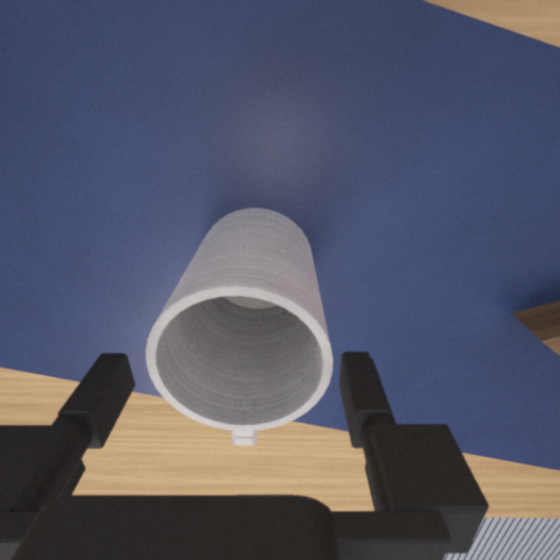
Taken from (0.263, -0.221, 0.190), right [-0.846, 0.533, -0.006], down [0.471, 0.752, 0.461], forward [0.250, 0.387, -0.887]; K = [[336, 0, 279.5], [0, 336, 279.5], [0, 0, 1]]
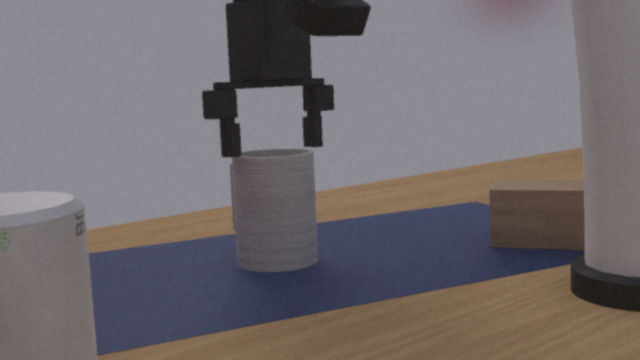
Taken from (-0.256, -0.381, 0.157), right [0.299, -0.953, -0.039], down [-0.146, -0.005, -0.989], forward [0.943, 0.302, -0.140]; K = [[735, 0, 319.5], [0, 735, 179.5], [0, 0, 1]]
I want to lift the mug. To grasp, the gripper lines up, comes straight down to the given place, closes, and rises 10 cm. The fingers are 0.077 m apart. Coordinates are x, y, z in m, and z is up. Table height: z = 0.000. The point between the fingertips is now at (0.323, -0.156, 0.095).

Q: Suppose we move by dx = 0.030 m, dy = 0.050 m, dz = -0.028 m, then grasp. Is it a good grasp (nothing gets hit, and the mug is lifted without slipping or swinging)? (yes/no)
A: yes
